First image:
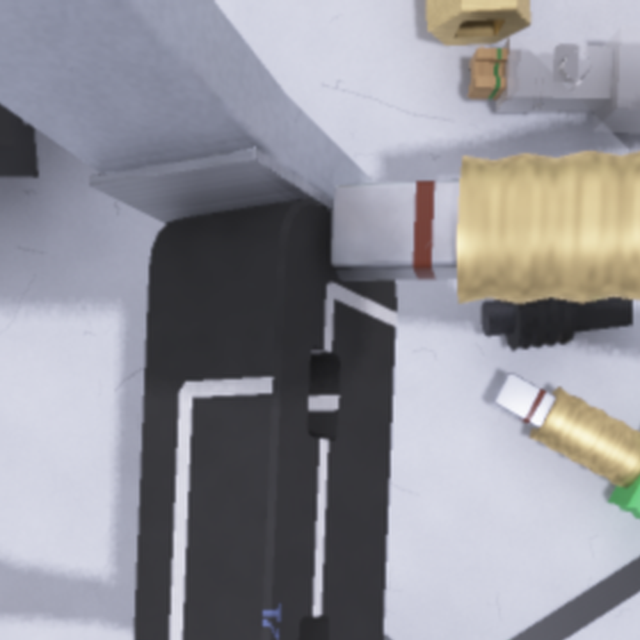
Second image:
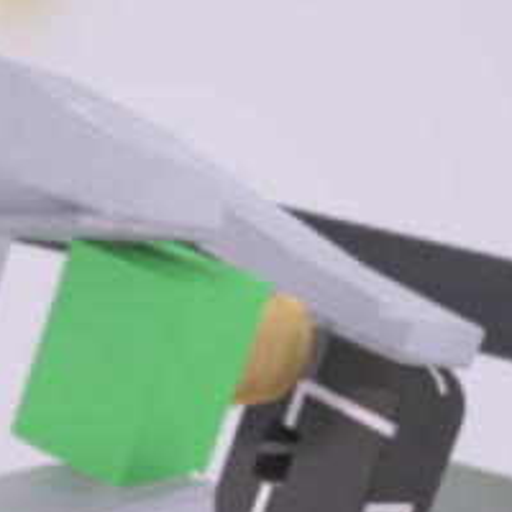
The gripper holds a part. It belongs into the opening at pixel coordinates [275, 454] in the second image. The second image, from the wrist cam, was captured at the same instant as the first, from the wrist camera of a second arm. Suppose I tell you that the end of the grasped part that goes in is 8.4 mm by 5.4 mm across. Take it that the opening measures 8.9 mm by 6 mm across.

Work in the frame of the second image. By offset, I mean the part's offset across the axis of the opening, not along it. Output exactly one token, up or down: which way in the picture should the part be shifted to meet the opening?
down
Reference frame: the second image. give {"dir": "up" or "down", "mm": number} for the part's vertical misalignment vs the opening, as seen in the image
{"dir": "up", "mm": 15}
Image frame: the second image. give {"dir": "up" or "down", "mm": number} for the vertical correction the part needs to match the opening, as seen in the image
{"dir": "down", "mm": 15}
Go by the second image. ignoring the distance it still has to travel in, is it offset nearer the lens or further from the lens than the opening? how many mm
nearer the lens, 5 mm
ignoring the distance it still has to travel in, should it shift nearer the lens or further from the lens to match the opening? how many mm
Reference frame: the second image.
further from the lens, 5 mm
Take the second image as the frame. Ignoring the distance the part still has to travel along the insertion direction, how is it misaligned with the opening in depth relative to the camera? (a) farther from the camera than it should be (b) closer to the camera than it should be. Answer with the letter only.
b
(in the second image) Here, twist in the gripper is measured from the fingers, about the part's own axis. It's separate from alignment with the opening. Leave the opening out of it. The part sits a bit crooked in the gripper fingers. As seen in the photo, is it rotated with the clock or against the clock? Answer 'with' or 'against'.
with
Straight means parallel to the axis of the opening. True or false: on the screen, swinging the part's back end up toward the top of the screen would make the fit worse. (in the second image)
False
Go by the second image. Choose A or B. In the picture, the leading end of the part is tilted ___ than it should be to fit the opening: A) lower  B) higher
B
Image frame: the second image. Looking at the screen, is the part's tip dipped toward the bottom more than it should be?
No
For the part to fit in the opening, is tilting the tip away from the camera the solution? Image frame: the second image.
No
